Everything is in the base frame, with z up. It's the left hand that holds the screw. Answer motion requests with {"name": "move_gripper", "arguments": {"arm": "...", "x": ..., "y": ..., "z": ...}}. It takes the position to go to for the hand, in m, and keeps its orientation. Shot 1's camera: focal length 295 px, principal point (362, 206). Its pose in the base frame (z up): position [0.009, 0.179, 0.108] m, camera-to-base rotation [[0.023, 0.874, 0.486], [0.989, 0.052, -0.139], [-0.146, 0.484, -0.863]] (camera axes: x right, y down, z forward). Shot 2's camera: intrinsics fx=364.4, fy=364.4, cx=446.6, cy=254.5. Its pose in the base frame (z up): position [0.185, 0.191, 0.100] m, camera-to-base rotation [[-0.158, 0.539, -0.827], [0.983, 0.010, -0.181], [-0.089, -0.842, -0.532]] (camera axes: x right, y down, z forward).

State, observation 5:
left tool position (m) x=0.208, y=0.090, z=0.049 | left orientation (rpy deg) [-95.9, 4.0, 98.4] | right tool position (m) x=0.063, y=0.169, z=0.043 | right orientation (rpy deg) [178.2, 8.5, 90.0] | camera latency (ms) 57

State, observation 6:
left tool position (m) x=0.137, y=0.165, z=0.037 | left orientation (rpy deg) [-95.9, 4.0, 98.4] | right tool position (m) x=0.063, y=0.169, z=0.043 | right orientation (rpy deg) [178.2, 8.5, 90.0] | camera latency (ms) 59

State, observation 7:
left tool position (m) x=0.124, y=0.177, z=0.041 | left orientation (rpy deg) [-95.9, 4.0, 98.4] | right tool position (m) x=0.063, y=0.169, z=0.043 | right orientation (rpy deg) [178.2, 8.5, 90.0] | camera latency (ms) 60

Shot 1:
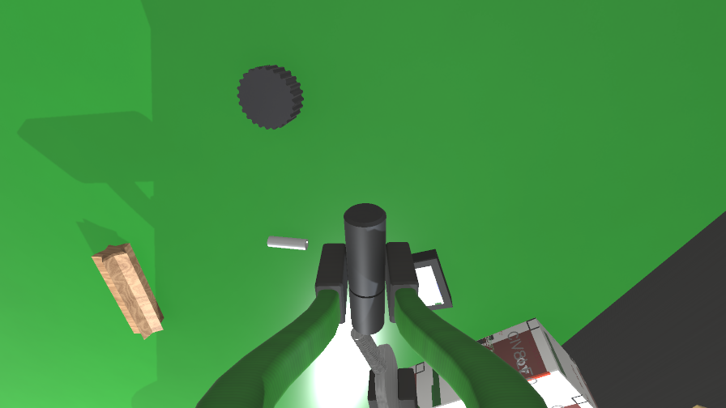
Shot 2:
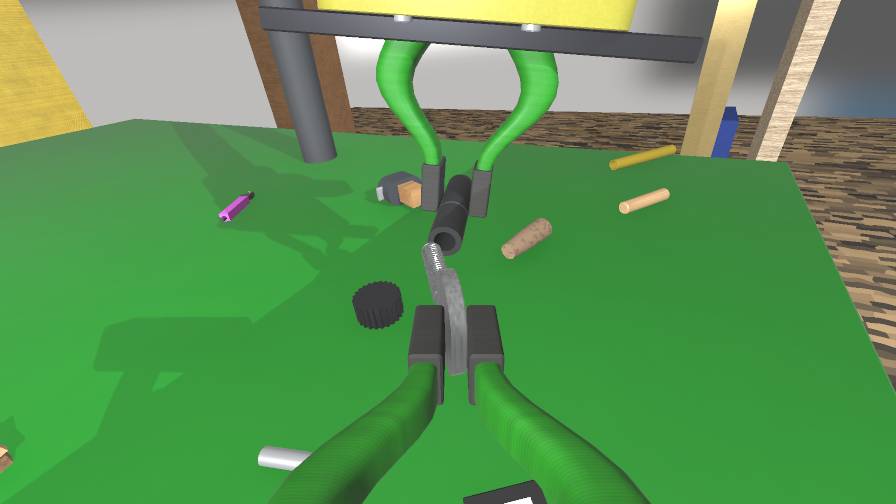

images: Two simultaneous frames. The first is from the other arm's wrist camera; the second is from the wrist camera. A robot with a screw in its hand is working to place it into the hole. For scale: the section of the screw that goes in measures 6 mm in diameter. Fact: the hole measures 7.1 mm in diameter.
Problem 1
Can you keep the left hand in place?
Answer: {"name": "move_gripper", "arguments": {"arm": "left", "x": 0.124, "y": 0.177, "z": 0.041}}
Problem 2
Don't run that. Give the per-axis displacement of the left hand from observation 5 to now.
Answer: x=-0.084, y=0.087, z=-0.008
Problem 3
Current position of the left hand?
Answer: x=0.124, y=0.177, z=0.041
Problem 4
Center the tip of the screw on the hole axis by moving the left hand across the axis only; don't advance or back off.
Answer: {"name": "move_gripper", "arguments": {"arm": "left", "x": 0.124, "y": 0.180, "z": 0.040}}
